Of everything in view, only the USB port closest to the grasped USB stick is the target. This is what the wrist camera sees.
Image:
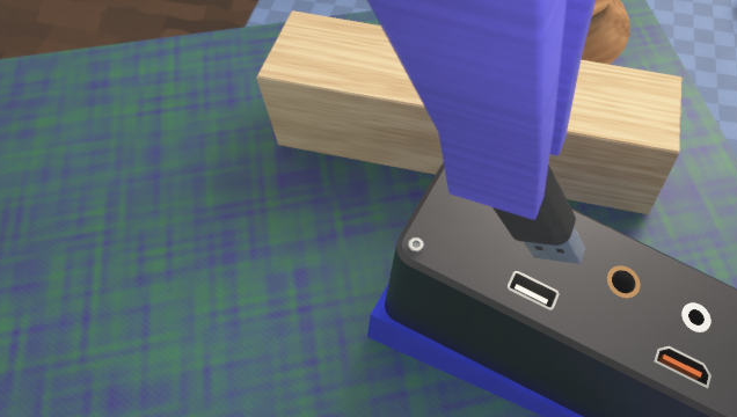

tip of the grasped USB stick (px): (559, 253)
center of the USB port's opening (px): (533, 290)
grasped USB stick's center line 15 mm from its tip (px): (539, 219)
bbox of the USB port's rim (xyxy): [509, 272, 557, 308]
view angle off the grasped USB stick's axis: 34.2°
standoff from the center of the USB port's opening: 27.8 mm
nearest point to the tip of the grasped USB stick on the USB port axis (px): (564, 246)
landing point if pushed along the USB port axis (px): (528, 296)
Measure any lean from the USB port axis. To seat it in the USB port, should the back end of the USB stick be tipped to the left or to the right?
right
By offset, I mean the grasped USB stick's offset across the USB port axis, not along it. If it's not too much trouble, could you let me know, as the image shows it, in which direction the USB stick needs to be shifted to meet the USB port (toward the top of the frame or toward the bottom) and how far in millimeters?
Toward the top of the frame, 1.8 mm
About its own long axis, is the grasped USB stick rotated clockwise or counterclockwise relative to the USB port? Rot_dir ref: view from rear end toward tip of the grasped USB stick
counterclockwise
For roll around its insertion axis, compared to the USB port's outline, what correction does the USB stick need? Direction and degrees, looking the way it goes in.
Clockwise 3.5°
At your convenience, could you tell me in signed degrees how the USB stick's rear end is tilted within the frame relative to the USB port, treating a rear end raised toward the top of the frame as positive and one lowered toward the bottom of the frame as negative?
+6.2°
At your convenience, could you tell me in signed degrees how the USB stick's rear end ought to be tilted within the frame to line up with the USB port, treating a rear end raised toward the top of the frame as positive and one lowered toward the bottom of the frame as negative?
-6.2°
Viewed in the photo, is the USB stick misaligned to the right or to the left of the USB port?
Left
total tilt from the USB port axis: 34.4°
